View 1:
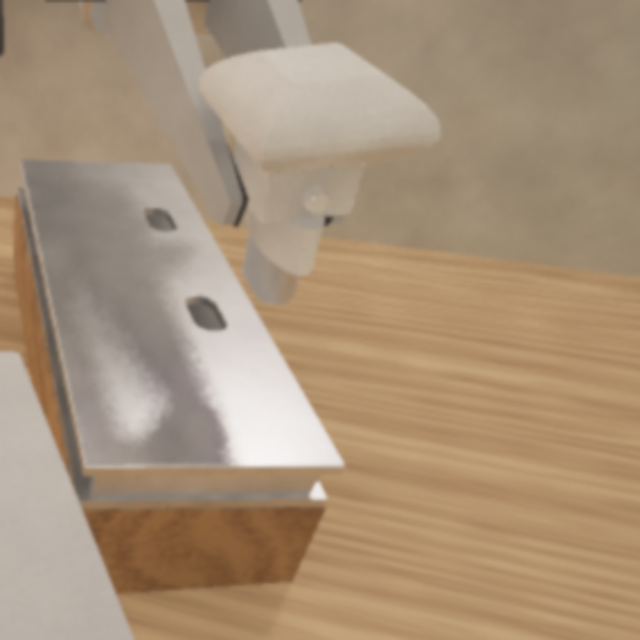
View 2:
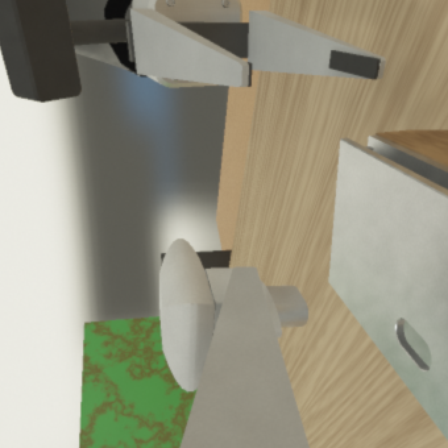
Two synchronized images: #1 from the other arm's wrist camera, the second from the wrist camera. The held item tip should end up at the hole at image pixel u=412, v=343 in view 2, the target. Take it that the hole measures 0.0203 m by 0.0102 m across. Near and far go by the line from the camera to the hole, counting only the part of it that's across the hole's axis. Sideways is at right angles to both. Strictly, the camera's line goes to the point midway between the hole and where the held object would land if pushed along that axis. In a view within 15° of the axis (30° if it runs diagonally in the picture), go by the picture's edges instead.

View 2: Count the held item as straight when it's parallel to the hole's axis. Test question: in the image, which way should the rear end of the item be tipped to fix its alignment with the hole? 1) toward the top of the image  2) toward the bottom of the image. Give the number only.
2
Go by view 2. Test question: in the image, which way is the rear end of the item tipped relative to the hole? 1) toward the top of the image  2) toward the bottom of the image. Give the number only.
1
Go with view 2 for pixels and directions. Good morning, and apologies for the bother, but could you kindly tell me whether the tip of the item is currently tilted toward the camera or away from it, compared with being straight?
Away
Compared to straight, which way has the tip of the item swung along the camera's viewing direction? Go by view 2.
Away from the camera
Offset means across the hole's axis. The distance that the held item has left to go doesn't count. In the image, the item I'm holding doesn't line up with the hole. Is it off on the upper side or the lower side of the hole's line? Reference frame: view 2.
upper
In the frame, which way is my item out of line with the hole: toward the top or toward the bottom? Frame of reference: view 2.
top
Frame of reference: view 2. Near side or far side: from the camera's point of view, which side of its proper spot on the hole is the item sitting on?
Far side
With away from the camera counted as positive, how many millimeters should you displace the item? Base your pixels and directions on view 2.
-24 mm
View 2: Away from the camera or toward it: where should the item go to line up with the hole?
Toward it
